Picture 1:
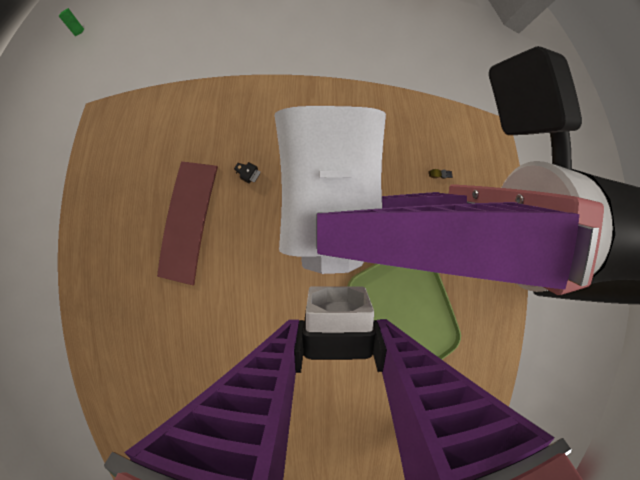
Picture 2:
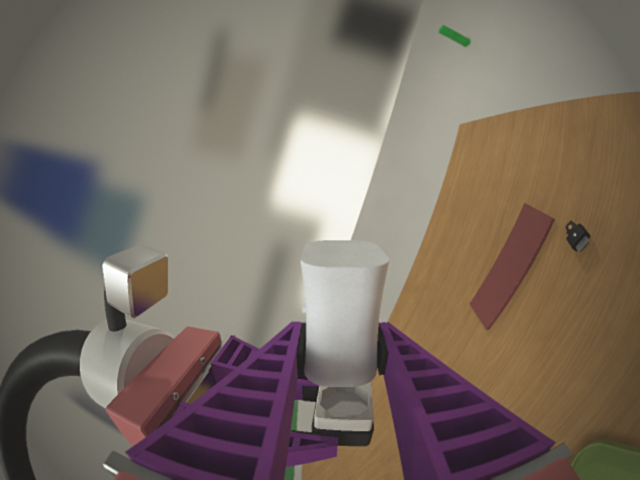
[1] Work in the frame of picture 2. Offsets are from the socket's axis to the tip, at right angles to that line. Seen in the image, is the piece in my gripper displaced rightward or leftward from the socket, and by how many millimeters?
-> Leftward, 4.1 mm
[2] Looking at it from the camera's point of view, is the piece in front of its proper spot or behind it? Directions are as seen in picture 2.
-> behind
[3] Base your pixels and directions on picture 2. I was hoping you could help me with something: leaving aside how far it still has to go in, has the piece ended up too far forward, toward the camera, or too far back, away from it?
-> back
